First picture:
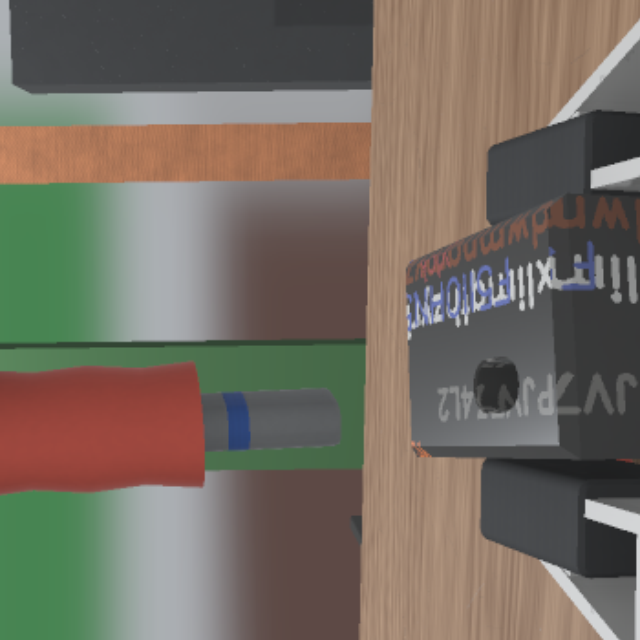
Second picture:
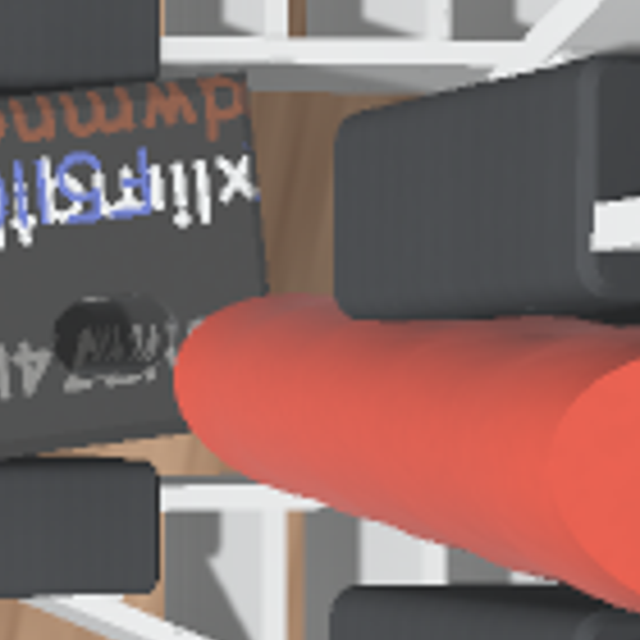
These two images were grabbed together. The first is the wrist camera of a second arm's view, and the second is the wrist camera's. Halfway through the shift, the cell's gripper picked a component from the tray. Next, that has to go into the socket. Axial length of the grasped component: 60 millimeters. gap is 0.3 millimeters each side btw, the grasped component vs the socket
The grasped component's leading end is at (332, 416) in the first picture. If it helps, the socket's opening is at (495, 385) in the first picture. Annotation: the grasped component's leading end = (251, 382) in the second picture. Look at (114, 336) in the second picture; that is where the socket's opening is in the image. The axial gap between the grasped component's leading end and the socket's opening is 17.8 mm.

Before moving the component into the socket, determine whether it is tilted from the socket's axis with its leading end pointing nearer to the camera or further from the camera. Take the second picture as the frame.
Further

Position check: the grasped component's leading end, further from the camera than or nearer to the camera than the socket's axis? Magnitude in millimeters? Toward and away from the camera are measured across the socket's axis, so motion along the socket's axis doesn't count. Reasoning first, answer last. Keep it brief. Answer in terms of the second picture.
The second picture: leading end at (251, 382), socket at (114, 336)
The first picture: leading end at (332, 416), socket at (495, 385)
Let g be the gap along the axis, d the offset away from the second picture's camera, and s the offset downward in the second picture
s ≈ 3.0 mm
In the second picture it looks 8.1 mm out along the axis: 0.38 g + 0.92 d - 0.02 s = 8.1
In the first picture it looks 15.0 mm out along the axis: 0.88 g - 0.48 d + 0.02 s = 15.0
Solving: g = 17.8 mm, d = 1.5 mm
=> Further, 1.5 mm

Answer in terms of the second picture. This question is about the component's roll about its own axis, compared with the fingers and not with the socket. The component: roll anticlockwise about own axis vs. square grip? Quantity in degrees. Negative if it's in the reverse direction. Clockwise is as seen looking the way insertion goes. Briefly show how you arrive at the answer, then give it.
Across its leading end, its midline runs from (241, 417) to (261, 347)
Square in the fingers, that would run from (250, 419) to (253, 346)
So it's rolled about 14° clockwise
=> -14

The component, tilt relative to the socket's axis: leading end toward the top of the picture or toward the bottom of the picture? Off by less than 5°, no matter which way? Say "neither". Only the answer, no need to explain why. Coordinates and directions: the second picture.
neither

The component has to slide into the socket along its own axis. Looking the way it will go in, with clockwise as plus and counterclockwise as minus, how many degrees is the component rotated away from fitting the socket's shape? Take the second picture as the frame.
+21°

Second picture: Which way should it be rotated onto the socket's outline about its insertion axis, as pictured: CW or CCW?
CCW
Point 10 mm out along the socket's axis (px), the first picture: (402, 384)
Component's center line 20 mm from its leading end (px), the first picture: (126, 425)
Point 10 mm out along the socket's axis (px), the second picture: (176, 334)
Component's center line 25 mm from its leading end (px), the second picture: (404, 415)
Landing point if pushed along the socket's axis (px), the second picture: (134, 380)
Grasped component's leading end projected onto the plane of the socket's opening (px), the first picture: (502, 416)

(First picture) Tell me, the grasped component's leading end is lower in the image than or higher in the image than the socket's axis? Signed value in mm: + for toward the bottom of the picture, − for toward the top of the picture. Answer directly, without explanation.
+3.1

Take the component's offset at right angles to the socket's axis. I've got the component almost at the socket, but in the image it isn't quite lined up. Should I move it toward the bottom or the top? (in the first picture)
top

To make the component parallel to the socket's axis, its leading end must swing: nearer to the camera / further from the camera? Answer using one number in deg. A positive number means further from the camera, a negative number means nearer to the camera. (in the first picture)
+8

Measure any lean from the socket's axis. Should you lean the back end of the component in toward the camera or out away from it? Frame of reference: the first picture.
toward
